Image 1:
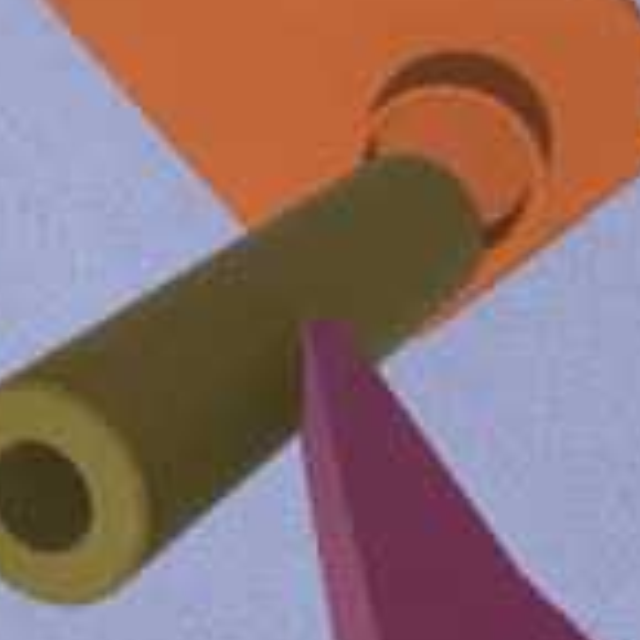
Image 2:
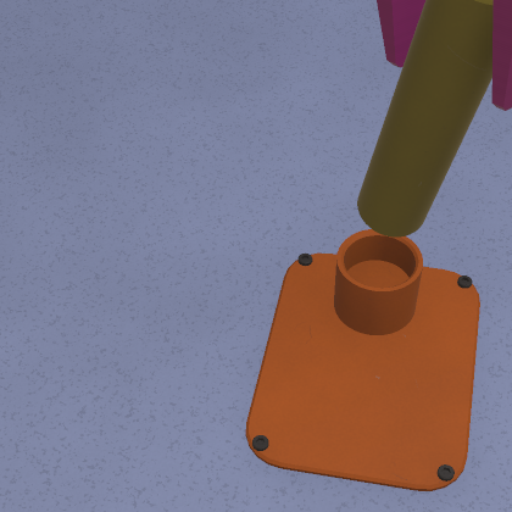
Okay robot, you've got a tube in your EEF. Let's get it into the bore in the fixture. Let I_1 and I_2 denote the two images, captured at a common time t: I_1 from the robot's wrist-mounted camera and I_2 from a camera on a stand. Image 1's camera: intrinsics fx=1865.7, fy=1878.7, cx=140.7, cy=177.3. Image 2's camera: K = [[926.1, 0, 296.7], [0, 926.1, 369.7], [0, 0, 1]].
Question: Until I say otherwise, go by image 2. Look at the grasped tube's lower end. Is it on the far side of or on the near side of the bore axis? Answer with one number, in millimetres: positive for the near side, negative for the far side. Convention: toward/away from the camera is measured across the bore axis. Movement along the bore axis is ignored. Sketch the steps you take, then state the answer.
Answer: Image 2: tip at (391, 207), bore at (379, 259)
Image 1: tip at (405, 233), bore at (445, 181)
Let g be the gap along the axis, d the offset away from image 2's camera, and s the offset to the right in image 2
s ≈ 1.6 mm
In image 2 it looks 14.3 mm out along the axis: 0.7 g + 0.72 d = 14.3
In image 1 it looks -2.5 mm across the axis (right is positive): 0.86 d - 0.51 s = -2.5
Solving: g = 22.4 mm, d = -2.0 mm
Answer: +2.0
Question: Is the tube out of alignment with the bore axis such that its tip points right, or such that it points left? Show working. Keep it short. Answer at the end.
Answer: Tip at (391, 207)
50 mm back along its center line: (444, 79)
If it were straight, that would be at (412, 43)
The difference has a component of 35.4 px right
At about 4.49 px/mm, that's 35.4 / 4.49 = 7.9 mm
Its tail end leans asin(7.9 / 50) = 9° that way, so its tip points left
Answer: left
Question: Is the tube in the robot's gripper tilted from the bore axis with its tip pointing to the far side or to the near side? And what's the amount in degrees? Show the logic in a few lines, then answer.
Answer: Tip at (391, 207)
50 mm back along its center line: (444, 79)
If it were straight, that would be at (412, 43)
The difference has a component of 26.4 px to the near side
At about 2.65 px/mm, that's 26.4 / 2.65 = 10.0 mm
Its tail end leans asin(10.0 / 50) = 12° that way, so its tip points to the far side
Answer: far side, 12°
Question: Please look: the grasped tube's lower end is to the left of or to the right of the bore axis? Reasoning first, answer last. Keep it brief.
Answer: Tip at (391, 207), bore at (379, 259)
Gap along the axis ≈ 22.5 mm
Pushed straight in, it lands at (384, 264)
Its miss has a component of 5.5 px right
Scale that way ≈ 3.46 px/mm
Offset = 5.5 / 3.46 = 1.6 mm
Answer: right
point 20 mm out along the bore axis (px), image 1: (429, 230)
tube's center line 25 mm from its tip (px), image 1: (320, 294)
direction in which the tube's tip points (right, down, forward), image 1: [0.48, -0.23, 0.85]
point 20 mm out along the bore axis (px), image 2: (385, 208)
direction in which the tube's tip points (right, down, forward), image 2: [-0.14, 0.41, 0.90]
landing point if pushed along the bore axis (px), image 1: (425, 178)
